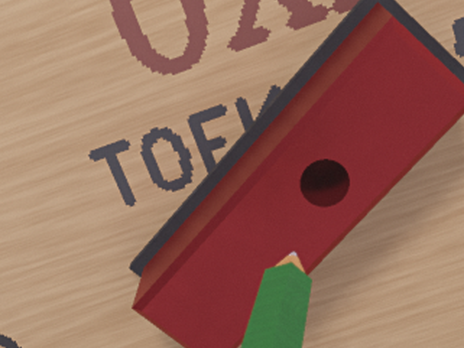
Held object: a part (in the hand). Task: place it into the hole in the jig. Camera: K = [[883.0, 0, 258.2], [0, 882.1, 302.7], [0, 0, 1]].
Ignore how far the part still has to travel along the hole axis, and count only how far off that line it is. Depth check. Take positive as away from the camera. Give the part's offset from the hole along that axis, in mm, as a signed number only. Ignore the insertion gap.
+9

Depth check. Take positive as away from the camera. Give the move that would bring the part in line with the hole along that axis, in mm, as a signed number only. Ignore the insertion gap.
-9

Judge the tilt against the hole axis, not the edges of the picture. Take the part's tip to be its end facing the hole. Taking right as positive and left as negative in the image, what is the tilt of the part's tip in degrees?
5°

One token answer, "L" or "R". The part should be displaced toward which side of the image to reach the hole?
R

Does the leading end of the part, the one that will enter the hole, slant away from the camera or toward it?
away

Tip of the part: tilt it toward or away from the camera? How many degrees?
Toward, 5°
